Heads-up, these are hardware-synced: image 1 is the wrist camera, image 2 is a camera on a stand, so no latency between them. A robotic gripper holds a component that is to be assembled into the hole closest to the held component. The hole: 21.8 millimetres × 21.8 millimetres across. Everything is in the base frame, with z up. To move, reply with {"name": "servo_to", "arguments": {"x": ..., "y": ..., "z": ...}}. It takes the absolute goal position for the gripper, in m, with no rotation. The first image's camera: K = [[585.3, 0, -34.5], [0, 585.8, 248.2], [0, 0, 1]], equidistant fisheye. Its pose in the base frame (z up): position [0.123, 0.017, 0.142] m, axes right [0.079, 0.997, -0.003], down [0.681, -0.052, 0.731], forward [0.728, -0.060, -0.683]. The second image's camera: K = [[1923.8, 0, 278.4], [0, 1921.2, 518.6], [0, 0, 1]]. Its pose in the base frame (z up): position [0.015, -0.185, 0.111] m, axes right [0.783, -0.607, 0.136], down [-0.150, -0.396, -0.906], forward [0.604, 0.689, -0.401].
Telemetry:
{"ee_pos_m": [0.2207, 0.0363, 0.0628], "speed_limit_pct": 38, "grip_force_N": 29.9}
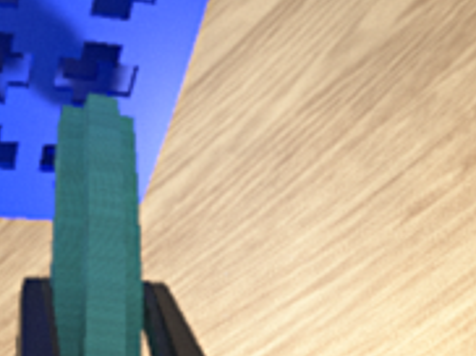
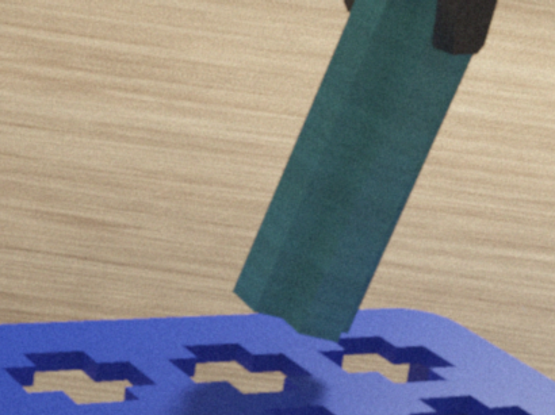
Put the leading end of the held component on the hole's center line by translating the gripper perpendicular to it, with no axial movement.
{"name": "servo_to", "arguments": {"x": 0.2130, "y": 0.0377, "z": 0.0628}}
